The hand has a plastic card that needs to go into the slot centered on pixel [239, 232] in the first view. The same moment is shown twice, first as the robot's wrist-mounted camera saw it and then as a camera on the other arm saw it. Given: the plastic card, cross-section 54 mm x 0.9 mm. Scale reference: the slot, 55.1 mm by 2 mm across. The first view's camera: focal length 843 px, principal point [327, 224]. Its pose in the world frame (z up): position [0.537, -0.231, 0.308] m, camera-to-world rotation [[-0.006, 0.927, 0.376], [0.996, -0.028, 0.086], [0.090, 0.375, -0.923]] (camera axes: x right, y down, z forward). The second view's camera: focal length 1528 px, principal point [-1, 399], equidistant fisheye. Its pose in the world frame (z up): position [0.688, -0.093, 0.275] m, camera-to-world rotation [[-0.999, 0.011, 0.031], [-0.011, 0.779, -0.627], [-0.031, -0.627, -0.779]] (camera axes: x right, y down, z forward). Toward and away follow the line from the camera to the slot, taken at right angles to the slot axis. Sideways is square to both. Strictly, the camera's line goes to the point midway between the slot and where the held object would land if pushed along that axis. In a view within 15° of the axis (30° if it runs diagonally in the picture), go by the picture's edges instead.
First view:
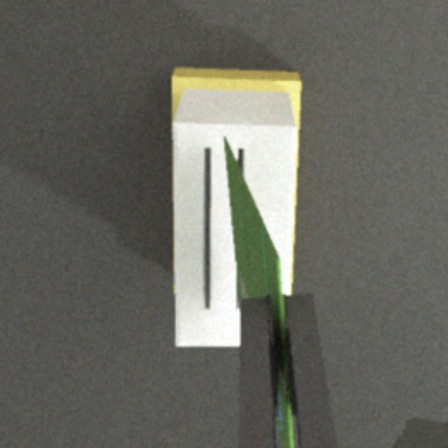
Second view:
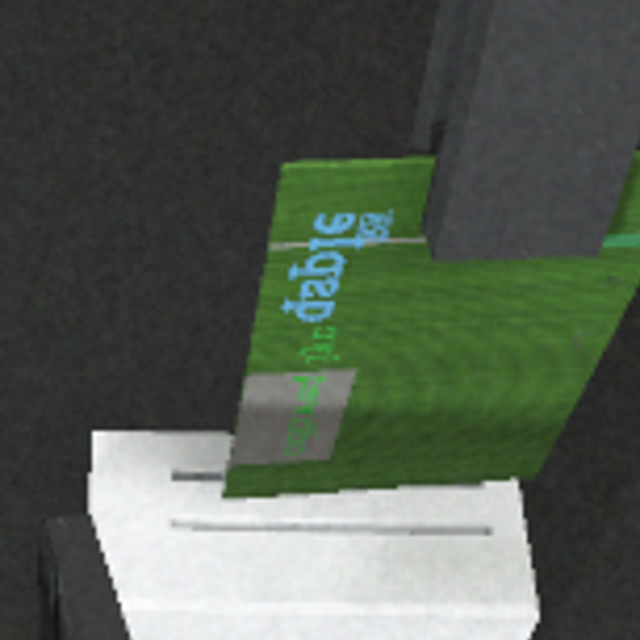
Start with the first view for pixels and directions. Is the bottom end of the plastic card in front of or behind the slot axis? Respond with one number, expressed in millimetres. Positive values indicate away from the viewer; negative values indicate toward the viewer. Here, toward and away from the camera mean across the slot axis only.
-7.0

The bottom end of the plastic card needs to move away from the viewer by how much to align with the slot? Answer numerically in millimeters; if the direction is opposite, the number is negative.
7.0

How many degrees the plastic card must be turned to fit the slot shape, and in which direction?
6° clockwise

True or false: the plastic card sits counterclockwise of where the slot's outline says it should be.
True.

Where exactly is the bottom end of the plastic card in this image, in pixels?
[232, 221]

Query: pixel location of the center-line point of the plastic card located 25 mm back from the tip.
[244, 255]

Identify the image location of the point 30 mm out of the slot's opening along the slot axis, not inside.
[238, 273]

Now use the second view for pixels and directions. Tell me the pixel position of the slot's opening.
[334, 526]

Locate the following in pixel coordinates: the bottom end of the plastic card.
[382, 487]

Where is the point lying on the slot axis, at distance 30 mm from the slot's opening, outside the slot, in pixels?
[361, 416]

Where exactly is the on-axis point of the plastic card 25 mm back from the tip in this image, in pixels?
[410, 412]

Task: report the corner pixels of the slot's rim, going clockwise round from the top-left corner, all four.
[174, 517], [487, 524], [489, 534], [174, 527]

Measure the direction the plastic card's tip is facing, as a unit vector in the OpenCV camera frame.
[0.04, 0.51, 0.86]

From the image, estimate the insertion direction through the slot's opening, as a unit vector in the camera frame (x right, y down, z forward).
[0.03, 0.63, 0.78]

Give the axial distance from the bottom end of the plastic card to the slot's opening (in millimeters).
8.6 mm

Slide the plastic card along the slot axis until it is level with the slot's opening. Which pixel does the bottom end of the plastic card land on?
[373, 516]

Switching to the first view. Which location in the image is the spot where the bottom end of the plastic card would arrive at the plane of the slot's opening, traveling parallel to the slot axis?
[232, 211]

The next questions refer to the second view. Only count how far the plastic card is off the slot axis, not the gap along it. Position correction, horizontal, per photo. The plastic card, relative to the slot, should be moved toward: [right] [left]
Left

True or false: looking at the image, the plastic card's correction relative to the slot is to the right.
False
